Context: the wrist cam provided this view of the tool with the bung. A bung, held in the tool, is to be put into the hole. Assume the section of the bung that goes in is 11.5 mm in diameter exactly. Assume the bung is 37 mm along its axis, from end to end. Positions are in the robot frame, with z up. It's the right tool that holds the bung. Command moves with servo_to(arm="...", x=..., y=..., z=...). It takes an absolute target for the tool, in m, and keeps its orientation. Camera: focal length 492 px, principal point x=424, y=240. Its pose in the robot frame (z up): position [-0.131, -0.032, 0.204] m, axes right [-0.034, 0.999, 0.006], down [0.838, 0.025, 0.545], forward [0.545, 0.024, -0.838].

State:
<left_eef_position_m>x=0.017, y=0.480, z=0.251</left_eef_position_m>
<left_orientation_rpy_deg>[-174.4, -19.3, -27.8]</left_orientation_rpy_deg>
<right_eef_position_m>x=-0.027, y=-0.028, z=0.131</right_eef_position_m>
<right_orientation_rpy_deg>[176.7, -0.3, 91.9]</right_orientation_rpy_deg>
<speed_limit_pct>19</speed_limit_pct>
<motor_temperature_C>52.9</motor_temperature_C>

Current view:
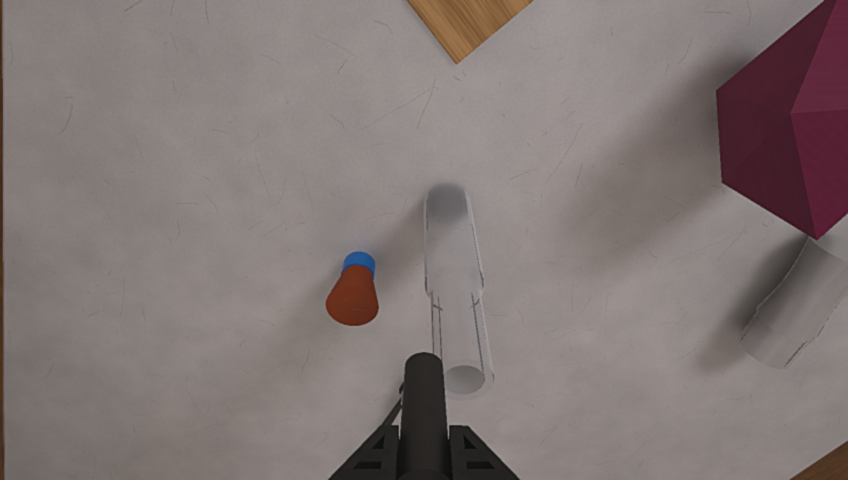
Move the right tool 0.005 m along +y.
servo_to(arm="right", x=-0.027, y=-0.023, z=0.131)
